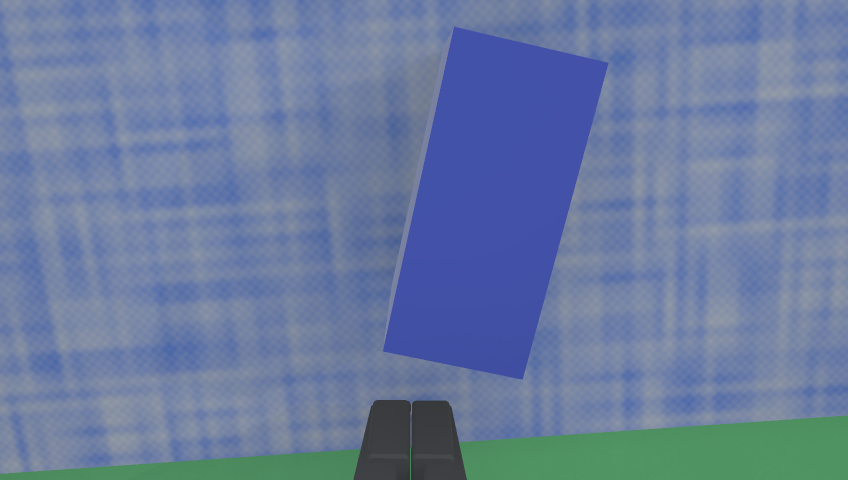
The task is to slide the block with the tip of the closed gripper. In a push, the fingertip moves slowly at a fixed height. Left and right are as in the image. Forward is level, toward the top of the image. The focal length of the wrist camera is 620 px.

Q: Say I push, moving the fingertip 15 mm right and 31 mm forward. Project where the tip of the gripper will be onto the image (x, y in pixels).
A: [489, 287]

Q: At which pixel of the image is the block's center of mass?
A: [478, 196]

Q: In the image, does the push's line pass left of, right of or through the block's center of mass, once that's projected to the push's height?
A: Right of it

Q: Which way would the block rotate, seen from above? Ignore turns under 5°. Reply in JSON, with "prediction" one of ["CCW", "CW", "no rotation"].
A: {"prediction": "CCW"}
